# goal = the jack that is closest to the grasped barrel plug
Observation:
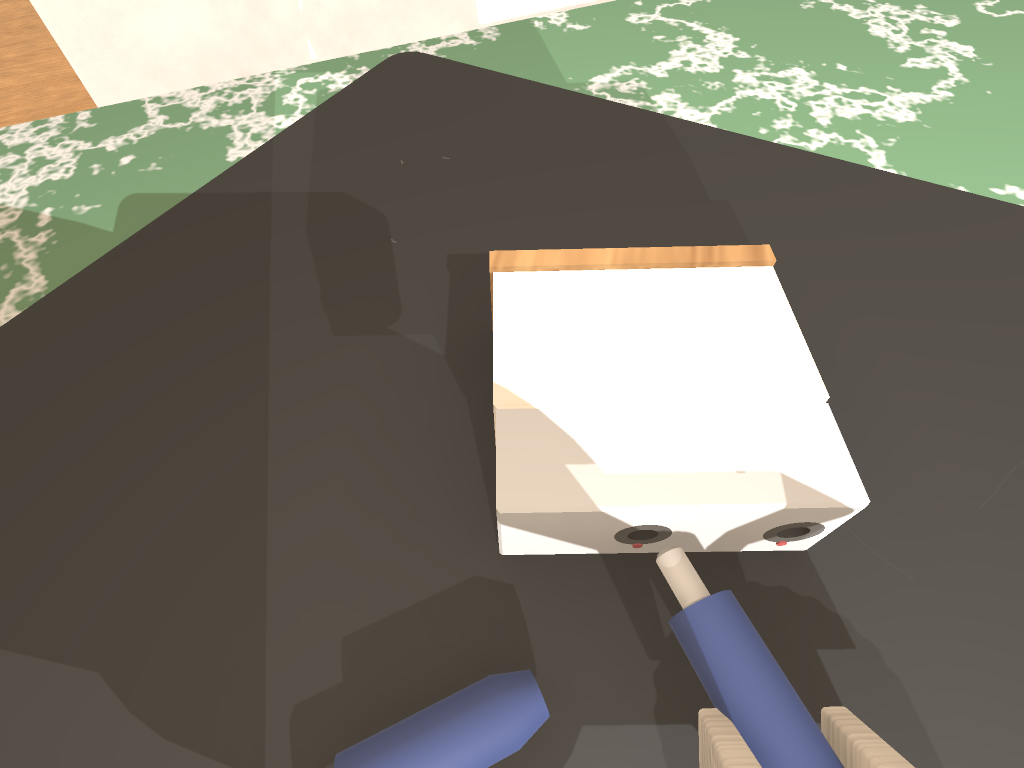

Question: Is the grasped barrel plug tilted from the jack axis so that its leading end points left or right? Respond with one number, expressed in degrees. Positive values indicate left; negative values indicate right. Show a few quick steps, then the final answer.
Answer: Leading end at (666, 551)
30 mm back along its center line: (769, 724)
If it were straight, that would be at (701, 740)
The difference has a component of 70.9 px right
At about 6.71 px/mm, that's 70.9 / 6.71 = 10.6 mm
Its rear end leans asin(10.6 / 30) = 21° that way, so its leading end points left
Final answer: 21
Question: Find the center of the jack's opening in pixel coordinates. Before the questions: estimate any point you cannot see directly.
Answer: (642, 534)
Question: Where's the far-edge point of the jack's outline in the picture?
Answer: (643, 539)
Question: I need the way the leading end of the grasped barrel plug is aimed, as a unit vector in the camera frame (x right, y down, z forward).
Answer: [-0.36, -0.72, 0.59]
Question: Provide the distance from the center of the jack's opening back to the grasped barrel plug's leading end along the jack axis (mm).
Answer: 3.8
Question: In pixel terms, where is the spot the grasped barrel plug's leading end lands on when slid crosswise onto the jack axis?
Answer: (646, 554)
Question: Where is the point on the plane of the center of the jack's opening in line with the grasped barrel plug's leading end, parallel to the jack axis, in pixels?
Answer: (662, 531)
